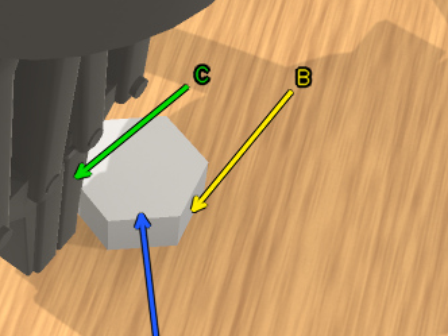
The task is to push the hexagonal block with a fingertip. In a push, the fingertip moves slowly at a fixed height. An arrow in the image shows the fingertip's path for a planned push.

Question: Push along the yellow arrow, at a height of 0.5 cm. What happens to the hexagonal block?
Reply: It slides, and turns clockwise by about 45° (seen from above).
